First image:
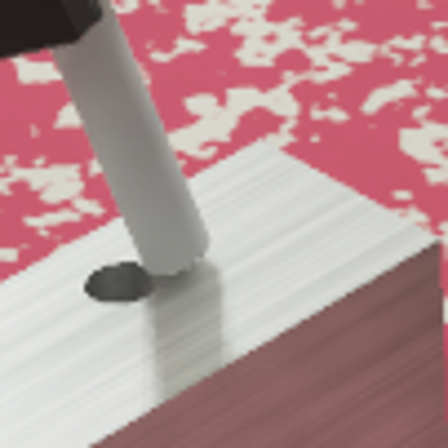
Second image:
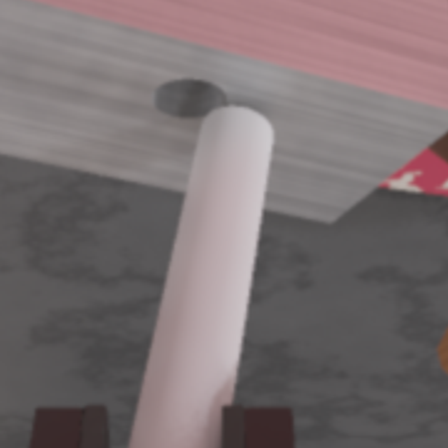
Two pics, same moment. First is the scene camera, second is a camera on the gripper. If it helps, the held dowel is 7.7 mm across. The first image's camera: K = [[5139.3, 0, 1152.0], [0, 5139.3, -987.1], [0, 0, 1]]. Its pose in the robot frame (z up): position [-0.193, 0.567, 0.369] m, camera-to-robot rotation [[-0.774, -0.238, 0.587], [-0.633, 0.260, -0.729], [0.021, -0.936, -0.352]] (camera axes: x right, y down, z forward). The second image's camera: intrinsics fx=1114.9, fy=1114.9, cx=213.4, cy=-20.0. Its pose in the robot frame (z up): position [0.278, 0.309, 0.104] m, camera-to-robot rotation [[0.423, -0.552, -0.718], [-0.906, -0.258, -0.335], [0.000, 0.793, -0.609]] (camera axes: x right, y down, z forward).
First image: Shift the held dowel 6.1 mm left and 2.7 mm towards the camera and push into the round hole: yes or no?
No. Swing the held dowel's back end 16° right, pivoting on its tip. Then make that move, and push it straight in.
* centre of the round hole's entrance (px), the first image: (121, 283)
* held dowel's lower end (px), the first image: (177, 254)
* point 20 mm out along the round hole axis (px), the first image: (112, 123)
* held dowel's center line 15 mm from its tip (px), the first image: (131, 146)
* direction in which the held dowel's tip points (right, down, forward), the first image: [0.25, 0.87, 0.42]
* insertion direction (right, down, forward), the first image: [-0.02, 0.94, 0.35]
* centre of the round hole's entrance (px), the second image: (189, 99)
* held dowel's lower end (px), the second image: (237, 128)
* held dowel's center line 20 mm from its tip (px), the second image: (208, 282)
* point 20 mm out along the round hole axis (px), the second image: (186, 281)
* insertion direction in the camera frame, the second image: [0.00, -0.79, 0.61]
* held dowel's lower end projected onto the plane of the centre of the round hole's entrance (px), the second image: (237, 120)
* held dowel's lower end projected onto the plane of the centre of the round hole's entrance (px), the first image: (178, 262)
